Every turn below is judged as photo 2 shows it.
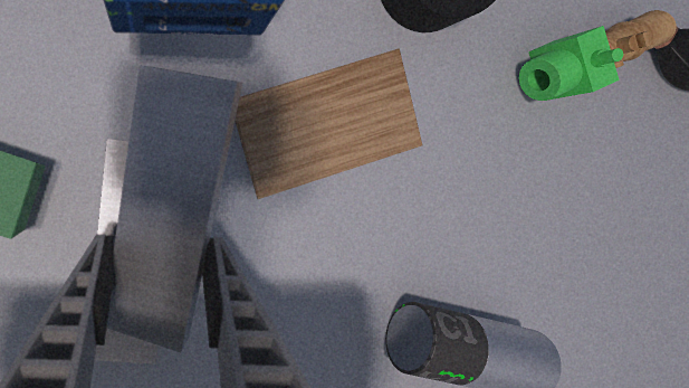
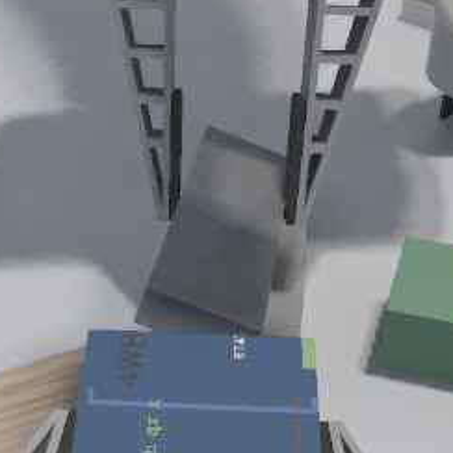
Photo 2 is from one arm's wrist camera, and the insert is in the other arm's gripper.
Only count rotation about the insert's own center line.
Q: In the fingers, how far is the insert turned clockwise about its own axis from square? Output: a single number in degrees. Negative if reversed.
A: 18
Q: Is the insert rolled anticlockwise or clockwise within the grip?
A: clockwise
